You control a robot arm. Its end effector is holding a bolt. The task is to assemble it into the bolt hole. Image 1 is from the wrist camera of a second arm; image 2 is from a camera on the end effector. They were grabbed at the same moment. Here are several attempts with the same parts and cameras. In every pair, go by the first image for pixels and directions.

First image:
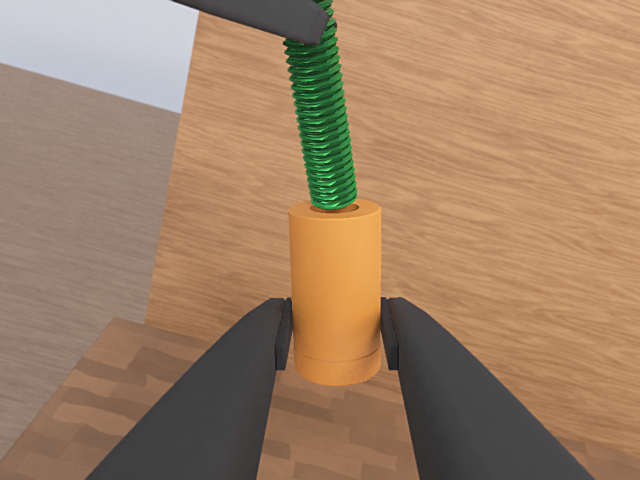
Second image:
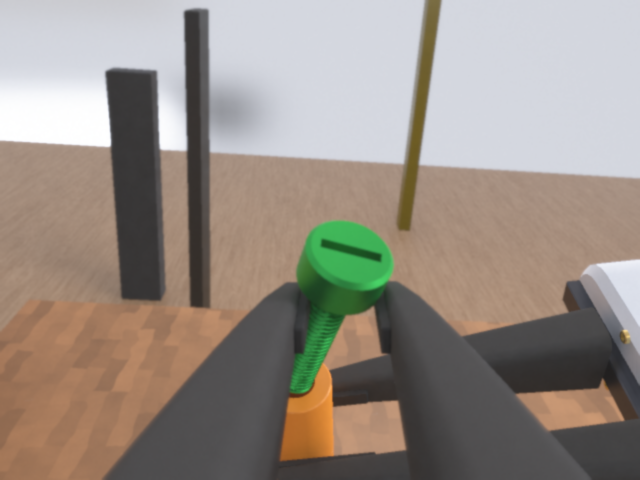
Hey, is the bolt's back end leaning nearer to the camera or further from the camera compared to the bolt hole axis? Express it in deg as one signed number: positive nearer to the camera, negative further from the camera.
16

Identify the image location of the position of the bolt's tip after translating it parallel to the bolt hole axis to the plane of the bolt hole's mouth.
(334, 207)

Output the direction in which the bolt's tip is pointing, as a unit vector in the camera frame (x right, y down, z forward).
[0.15, 0.83, 0.53]

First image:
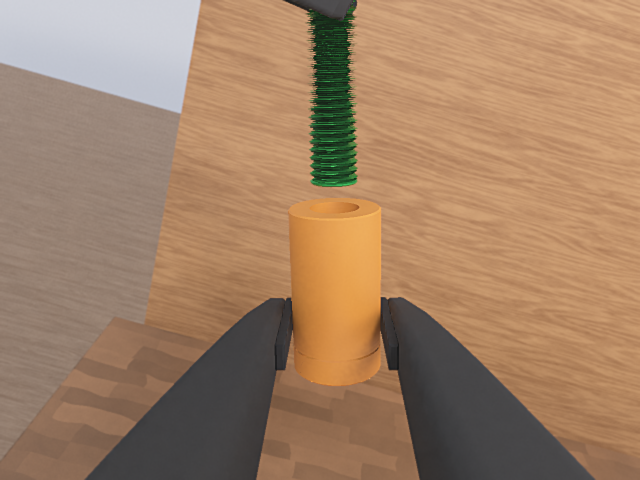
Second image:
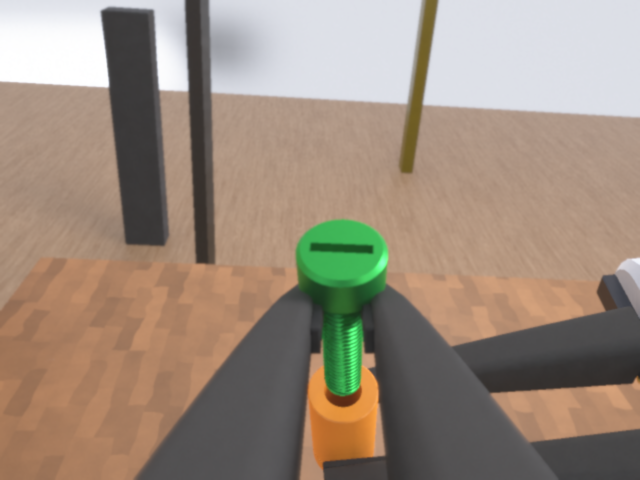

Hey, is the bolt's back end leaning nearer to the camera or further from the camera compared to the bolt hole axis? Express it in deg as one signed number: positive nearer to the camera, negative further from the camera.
0

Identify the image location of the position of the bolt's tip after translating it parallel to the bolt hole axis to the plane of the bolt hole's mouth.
(334, 207)

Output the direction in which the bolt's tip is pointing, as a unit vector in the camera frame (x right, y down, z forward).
[0.02, 0.96, 0.28]

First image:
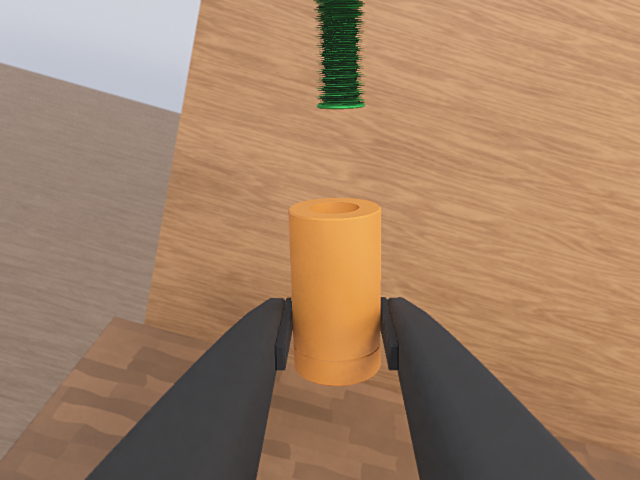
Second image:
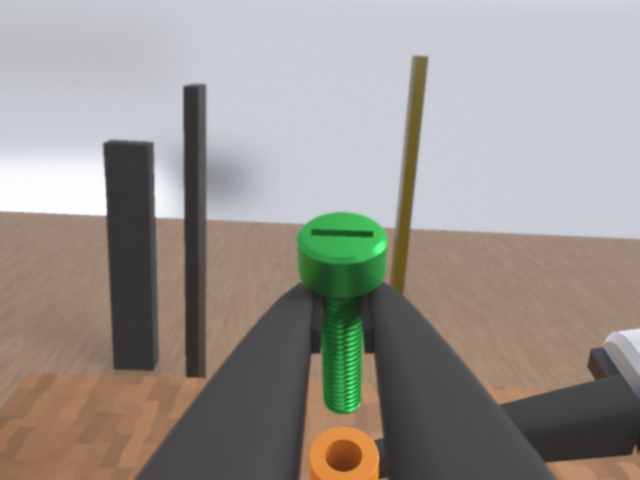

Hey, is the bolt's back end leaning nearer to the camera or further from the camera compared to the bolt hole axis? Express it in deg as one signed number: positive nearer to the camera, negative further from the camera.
1

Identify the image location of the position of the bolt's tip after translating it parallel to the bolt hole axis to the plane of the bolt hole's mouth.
(342, 207)

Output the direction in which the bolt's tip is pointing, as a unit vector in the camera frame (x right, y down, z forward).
[0.03, 0.96, 0.29]

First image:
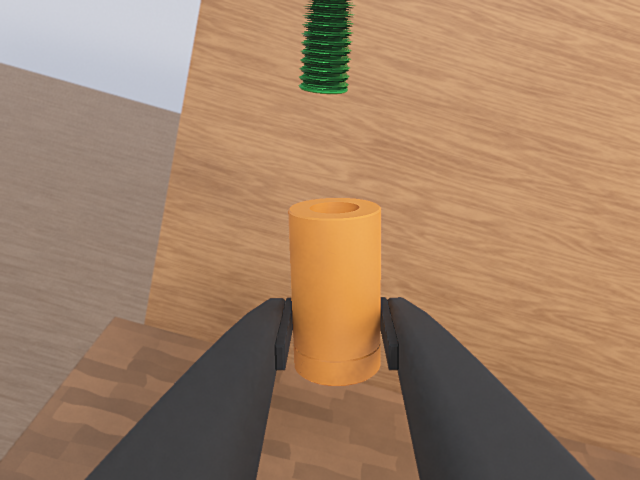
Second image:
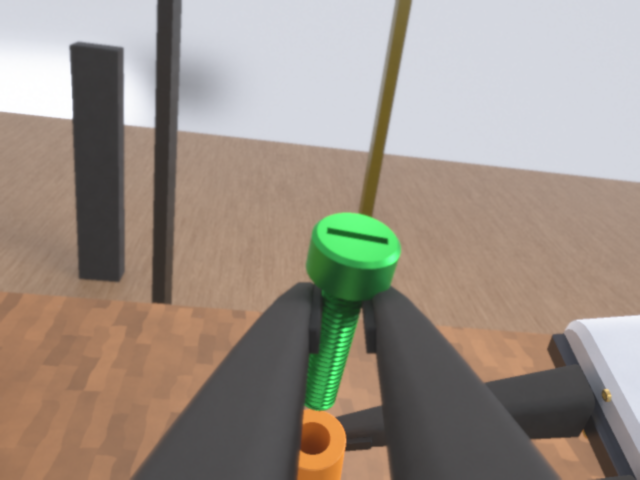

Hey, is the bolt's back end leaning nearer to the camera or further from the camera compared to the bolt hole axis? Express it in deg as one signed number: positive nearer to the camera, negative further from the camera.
8

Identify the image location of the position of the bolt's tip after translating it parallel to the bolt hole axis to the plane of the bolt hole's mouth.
(325, 207)

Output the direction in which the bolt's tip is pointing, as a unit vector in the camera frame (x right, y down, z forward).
[-0.07, 0.91, 0.41]
